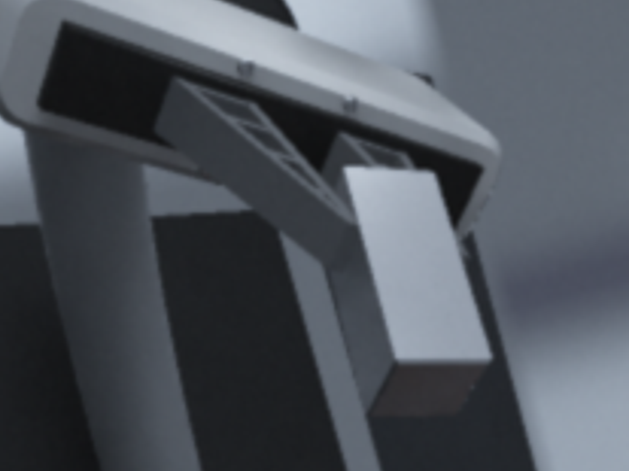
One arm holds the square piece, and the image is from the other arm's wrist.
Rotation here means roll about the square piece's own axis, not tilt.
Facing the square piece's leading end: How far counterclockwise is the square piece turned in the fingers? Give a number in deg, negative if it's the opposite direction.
16

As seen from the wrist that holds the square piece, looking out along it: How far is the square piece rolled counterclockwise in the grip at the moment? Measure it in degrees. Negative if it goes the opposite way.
-16

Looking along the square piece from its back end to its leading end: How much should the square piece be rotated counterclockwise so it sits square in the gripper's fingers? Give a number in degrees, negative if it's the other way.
16

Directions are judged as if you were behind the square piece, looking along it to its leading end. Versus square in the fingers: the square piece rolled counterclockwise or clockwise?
Clockwise
